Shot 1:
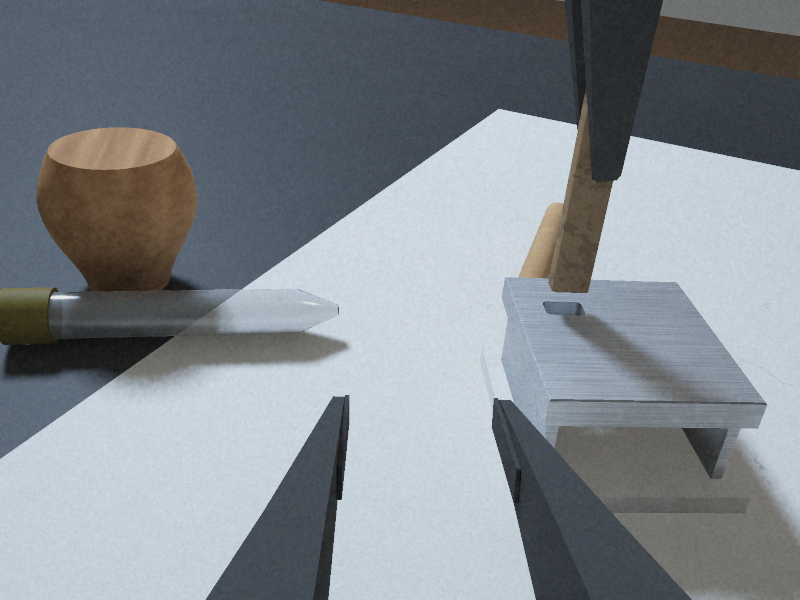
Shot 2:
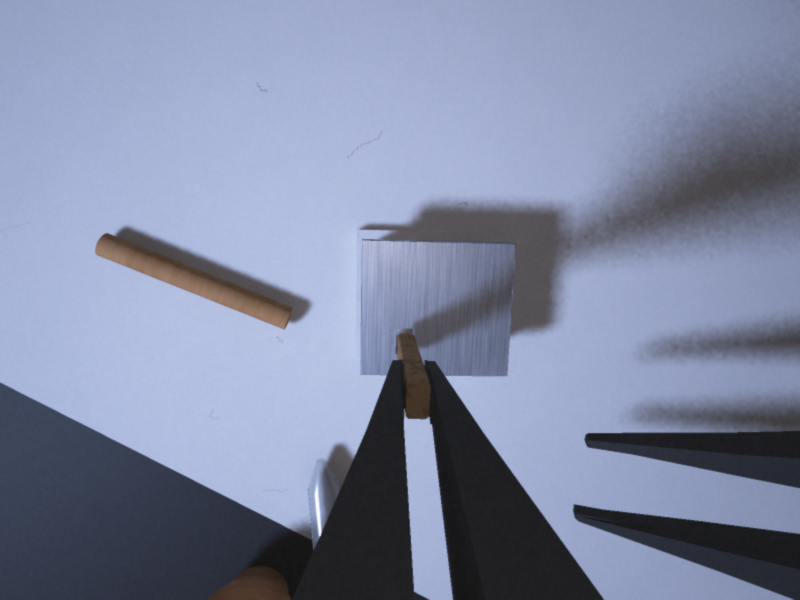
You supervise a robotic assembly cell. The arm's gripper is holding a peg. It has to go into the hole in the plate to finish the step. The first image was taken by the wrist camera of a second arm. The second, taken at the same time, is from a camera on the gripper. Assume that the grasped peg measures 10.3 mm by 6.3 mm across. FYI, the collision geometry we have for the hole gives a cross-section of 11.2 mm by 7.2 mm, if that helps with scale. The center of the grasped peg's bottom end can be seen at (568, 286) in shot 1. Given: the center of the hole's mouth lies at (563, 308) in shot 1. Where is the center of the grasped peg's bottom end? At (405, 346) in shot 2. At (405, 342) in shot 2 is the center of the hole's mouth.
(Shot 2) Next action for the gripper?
It's lined up and straight, so guide it straight in.
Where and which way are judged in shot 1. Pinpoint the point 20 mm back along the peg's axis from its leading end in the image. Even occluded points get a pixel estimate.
(581, 221)
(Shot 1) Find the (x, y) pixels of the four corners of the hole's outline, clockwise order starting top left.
(541, 301), (580, 302), (586, 315), (547, 314)
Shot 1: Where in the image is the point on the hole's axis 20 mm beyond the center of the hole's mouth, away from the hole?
(577, 244)
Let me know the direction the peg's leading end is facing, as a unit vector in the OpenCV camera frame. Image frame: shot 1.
[-0.07, 0.86, 0.51]
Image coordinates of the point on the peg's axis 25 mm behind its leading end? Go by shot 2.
(410, 366)
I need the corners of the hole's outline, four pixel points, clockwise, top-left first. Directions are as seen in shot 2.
(396, 328), (414, 328), (413, 356), (395, 356)
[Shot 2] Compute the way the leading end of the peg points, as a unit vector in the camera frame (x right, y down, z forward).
[-0.05, -0.16, 0.99]
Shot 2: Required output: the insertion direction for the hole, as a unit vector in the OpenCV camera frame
[-0.05, -0.16, 0.99]
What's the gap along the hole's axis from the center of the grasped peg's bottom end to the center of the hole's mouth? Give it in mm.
6.8 mm
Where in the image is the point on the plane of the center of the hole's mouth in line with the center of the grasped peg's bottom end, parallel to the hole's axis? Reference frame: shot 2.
(404, 342)
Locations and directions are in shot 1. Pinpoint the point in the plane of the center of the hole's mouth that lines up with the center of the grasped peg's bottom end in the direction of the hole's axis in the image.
(563, 308)
